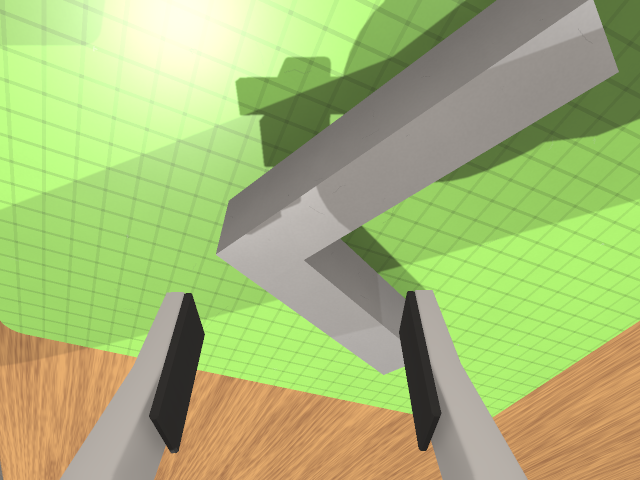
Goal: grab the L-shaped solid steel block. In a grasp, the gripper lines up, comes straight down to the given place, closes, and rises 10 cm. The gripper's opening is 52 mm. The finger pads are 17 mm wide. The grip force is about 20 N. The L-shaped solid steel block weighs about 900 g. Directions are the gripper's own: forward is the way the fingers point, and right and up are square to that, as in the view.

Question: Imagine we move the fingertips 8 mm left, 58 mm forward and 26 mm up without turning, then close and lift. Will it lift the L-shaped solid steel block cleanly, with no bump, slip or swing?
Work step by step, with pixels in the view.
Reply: Open fingertips: (193, 114) and (359, 112)
Their height above the table: 3 mm
Way in: a finger hits the L-shaped solid steel block at (367, 149).
Answer: No

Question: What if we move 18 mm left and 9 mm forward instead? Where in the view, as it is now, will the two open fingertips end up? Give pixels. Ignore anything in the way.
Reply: (139, 287) and (331, 285)

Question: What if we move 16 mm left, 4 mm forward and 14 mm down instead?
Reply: (156, 332) and (339, 330)
